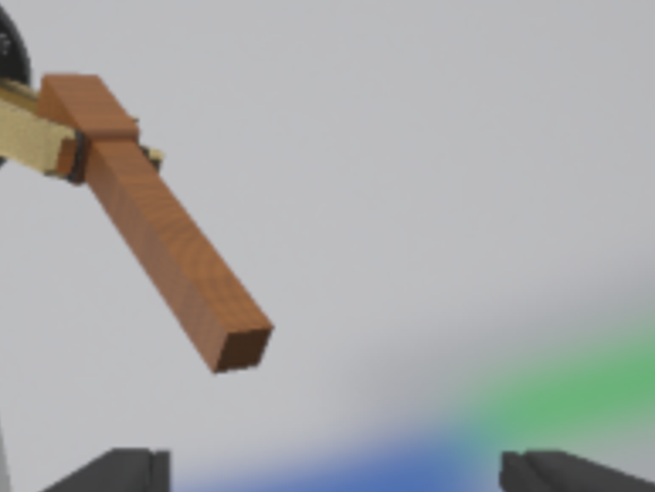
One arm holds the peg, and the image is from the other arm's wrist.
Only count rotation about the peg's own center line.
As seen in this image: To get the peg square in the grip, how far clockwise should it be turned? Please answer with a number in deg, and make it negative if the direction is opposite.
+14.4
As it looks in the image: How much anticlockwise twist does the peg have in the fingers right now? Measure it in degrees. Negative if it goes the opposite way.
+14.4
